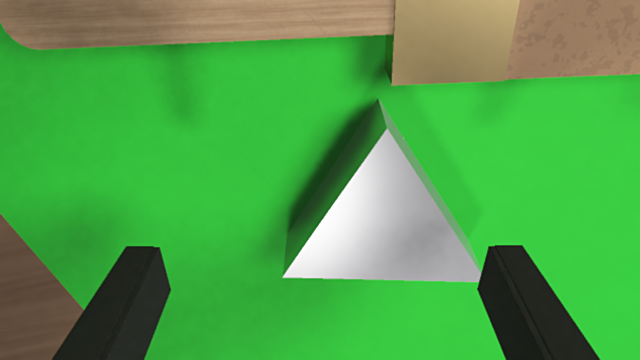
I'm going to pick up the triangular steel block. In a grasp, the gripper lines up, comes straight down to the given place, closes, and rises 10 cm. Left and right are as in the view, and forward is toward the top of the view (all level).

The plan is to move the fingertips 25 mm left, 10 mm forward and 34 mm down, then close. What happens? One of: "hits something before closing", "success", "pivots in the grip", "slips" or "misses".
hits something before closing

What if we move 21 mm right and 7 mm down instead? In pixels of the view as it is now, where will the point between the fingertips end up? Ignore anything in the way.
(411, 246)

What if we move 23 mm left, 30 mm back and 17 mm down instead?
(244, 303)

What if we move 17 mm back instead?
(323, 320)

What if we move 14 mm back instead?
(323, 311)
